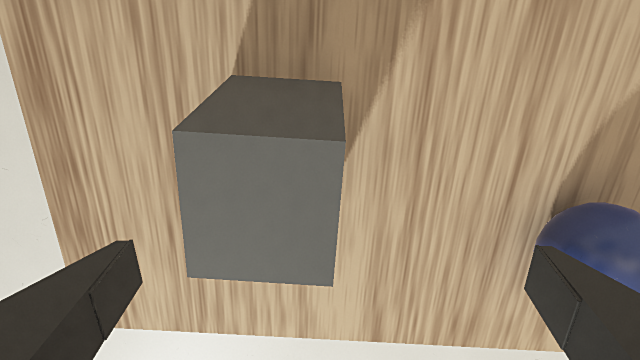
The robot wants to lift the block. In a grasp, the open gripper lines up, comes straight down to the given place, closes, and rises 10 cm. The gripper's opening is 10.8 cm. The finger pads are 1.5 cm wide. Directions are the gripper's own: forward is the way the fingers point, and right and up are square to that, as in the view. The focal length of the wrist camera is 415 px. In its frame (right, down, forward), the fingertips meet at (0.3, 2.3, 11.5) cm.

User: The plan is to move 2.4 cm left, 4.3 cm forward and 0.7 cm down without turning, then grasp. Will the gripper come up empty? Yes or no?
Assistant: No

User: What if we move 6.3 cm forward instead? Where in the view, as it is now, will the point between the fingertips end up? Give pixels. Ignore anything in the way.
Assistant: (331, 169)

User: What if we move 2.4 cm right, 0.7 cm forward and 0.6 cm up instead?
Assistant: (414, 231)
